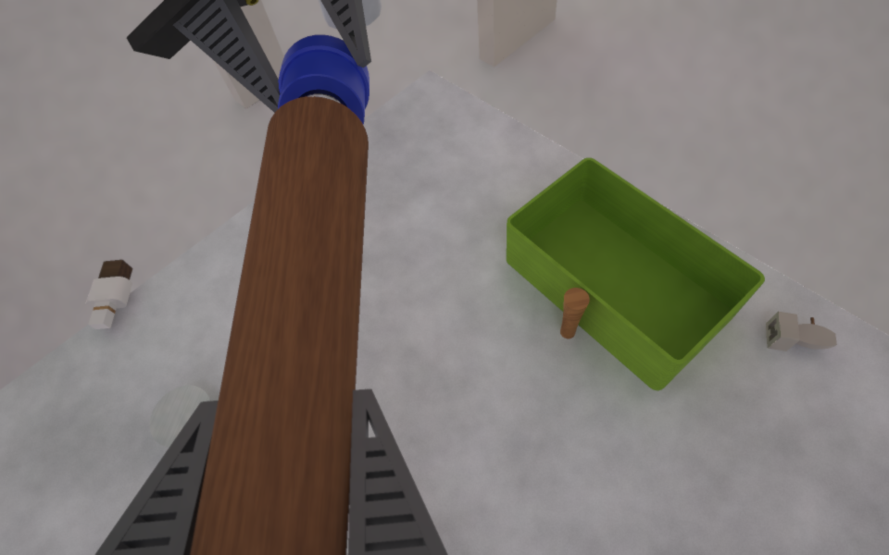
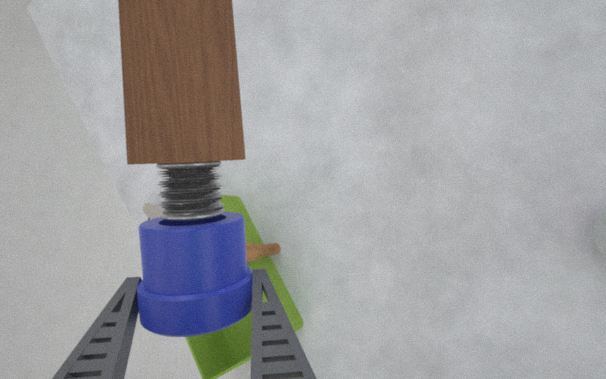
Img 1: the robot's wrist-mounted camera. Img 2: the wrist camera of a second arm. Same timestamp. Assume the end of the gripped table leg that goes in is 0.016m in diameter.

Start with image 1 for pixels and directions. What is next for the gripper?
It's lined up and straight, so push it straight in.
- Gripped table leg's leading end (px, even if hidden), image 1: (321, 117)
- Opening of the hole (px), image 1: (321, 115)
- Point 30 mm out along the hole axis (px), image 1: (314, 175)
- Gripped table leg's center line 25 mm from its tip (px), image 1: (315, 166)
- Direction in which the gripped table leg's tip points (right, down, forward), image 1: [-0.10, -0.73, 0.67]
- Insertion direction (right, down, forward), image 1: [-0.10, -0.73, 0.67]
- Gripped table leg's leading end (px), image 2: (193, 215)
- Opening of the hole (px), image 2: (193, 219)
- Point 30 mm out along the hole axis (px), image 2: (184, 98)
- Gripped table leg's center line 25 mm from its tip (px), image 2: (186, 114)
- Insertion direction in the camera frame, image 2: [0.04, 0.99, 0.10]
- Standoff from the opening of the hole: 1 mm
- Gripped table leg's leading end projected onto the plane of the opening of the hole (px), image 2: (193, 219)
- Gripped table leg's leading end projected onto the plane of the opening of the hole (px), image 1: (321, 115)
